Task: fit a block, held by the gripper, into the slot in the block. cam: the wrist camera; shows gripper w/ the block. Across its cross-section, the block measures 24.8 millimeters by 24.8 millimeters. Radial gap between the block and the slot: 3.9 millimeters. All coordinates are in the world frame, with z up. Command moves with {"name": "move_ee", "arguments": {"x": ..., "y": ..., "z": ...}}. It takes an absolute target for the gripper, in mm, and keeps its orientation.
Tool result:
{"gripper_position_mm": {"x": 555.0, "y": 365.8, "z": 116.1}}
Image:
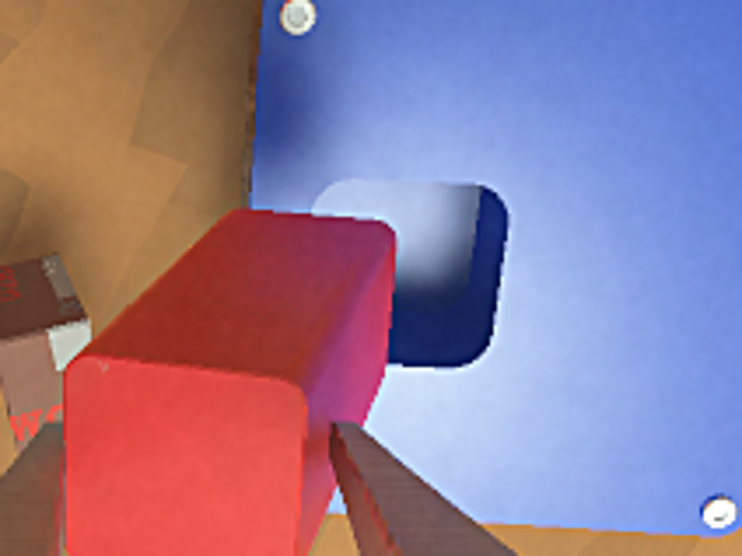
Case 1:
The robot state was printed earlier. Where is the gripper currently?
{"x": 555.0, "y": 365.8, "z": 116.1}
